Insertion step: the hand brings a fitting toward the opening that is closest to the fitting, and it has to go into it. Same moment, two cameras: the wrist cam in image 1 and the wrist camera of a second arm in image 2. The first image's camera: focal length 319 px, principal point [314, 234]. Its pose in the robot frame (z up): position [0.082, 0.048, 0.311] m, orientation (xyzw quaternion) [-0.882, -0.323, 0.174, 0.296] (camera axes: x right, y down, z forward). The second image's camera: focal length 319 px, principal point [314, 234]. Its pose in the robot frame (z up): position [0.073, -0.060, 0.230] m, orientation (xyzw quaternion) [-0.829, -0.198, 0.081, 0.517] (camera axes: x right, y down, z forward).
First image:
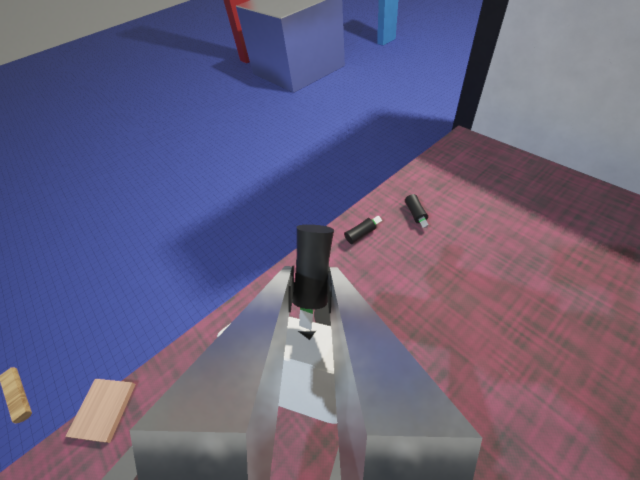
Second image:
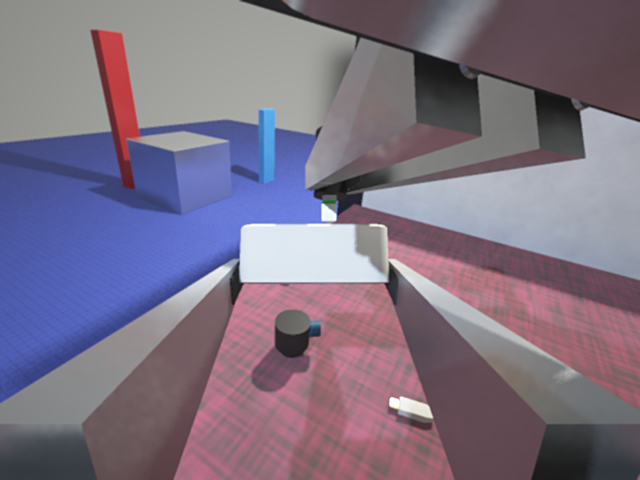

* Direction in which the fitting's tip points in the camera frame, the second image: [-0.03, 0.98, -0.19]
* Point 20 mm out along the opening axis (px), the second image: [327, 196]
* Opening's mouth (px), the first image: [308, 333]
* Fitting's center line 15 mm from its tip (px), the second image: [329, 193]
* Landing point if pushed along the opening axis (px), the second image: [329, 232]
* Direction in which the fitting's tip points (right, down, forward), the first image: [-0.08, 0.97, 0.24]
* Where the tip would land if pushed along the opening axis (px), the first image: [306, 337]

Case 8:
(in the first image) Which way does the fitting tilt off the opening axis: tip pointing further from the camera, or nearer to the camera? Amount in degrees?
Further, 0.1°

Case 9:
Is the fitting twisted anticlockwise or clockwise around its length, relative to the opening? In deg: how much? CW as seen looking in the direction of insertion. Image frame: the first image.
Unclear from this view: somewhere between 14.0° anticlockwise and 44.0° anticlockwise. I'd look again from closer, or from another side.

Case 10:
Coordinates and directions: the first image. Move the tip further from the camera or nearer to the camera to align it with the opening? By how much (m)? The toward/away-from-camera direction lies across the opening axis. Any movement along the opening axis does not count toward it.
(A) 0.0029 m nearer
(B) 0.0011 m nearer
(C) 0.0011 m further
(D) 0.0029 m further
D

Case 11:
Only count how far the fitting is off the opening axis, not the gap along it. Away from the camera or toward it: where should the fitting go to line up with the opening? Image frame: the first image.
Away from it
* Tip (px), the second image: [329, 221]
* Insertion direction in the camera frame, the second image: [0.00, 0.98, -0.18]
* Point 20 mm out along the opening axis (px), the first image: [309, 297]
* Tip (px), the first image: [307, 326]
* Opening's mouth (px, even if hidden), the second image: [328, 233]
